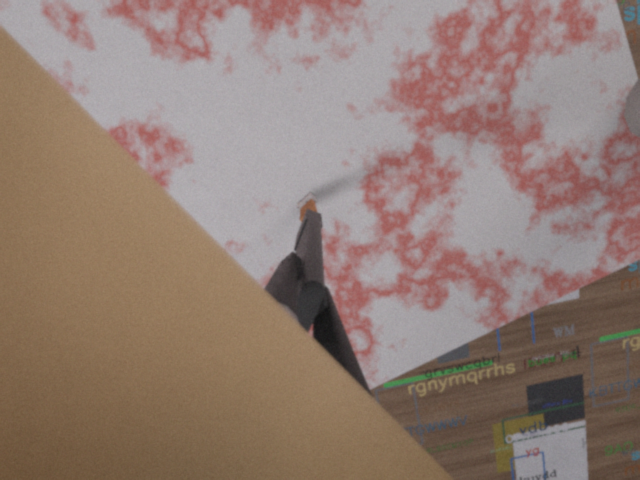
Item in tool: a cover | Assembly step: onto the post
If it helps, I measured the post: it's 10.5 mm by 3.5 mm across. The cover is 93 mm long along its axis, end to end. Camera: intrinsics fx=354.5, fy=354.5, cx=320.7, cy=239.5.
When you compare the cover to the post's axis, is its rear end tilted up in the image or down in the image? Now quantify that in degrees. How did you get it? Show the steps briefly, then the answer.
Leading end at (308, 225)
50 mm back along its center line: (307, 256)
If it were straight, that would be at (311, 249)
The difference has a component of 7.2 px down in the image
At about 2.85 px/mm, that's 7.2 / 2.85 = 2.5 mm
Its rear end leans asin(2.5 / 50) = 3° that way, so its leading end points up in the image
Final answer: 3 deg down

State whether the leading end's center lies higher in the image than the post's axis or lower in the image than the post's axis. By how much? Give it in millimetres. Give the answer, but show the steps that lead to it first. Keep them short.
Leading end at (308, 225), post at (308, 216)
Gap along the axis ≈ 28.0 mm
Pushed straight on, it lands at (308, 216)
Its miss has a component of 0.3 px down in the image
Scale that way ≈ 1.79 px/mm
Offset = 0.3 / 1.79 = 0.2 mm
Final answer: 0.2 mm lower

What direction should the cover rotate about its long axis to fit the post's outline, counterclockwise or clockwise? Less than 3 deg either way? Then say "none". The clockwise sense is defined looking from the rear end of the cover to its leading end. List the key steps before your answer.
Across its leading end, its midline runs from (301, 222) to (316, 227)
Matched to the post, that would run from (303, 219) to (314, 230)
So it's rolled about 27° counterclockwise
Final answer: clockwise

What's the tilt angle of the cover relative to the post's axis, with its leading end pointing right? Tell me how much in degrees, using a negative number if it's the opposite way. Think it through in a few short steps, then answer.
Leading end at (308, 225)
50 mm back along its center line: (307, 256)
If it were straight, that would be at (311, 249)
The difference has a component of 4.2 px left
At about 2.94 px/mm, that's 4.2 / 2.94 = 1.4 mm
Its rear end leans asin(1.4 / 50) = 2° that way, so its leading end points right
Final answer: 2

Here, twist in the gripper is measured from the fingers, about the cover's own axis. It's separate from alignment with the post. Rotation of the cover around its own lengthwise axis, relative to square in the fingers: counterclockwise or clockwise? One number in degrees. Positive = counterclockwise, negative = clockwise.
27

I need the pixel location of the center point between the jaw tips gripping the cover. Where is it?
(304, 275)

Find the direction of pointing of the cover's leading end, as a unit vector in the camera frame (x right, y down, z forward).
[-0.02, -0.26, 0.97]

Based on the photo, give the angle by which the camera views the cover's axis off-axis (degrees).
13

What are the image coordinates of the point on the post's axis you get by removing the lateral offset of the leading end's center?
(309, 224)

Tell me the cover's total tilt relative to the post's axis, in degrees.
3
